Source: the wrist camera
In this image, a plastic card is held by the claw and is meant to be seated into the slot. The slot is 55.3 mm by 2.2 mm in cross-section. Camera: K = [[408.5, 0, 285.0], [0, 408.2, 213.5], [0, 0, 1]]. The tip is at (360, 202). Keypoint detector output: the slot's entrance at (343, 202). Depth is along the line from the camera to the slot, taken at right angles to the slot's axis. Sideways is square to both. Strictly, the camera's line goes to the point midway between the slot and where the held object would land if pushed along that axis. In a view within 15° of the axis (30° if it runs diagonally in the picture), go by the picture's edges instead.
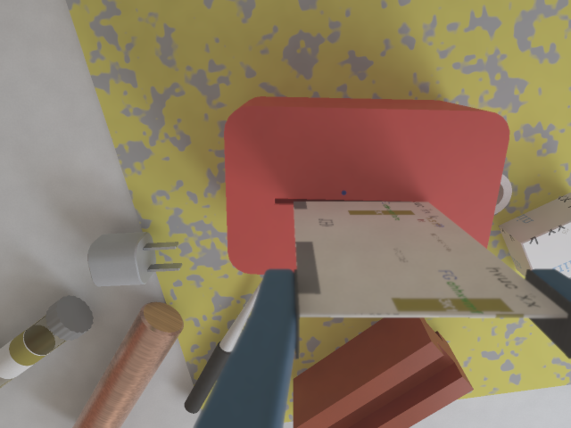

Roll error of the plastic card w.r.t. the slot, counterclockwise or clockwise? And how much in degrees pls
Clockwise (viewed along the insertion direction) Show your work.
Across its tip, its midline runs from (296, 202) to (424, 202)
Matched to the slot, that would run from (296, 201) to (424, 203)
So it's rolled about 1° counterclockwise
=> counterclockwise, 1°

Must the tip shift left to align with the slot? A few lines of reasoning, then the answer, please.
Tip at (360, 202), slot at (343, 202)
Gap along the axis ≈ 0.5 mm
Pushed straight in, it lands at (360, 202)
Its miss has a component of 16.0 px right
Scale that way ≈ 2.51 px/mm
Offset = 16.0 / 2.51 = 6.4 mm
=> yes

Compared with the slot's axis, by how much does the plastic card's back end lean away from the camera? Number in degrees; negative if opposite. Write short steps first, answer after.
If it were straight, the plastic card would be seen about 20° from end-on
It's seen about 18° from end-on
Its back end leans 20 - 18 = 2° toward the camera, so its tip points away from the camera
=> -2

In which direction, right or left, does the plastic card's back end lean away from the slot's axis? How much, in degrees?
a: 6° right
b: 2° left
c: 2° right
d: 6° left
c

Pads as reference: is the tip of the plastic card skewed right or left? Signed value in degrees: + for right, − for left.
0
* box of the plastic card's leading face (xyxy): [296, 201, 424, 203]
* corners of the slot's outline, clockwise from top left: (275, 198), (411, 201), (411, 207), (275, 203)
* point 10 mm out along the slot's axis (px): (346, 211)
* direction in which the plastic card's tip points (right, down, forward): [0.01, -0.29, 0.96]
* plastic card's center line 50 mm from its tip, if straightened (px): (387, 256)
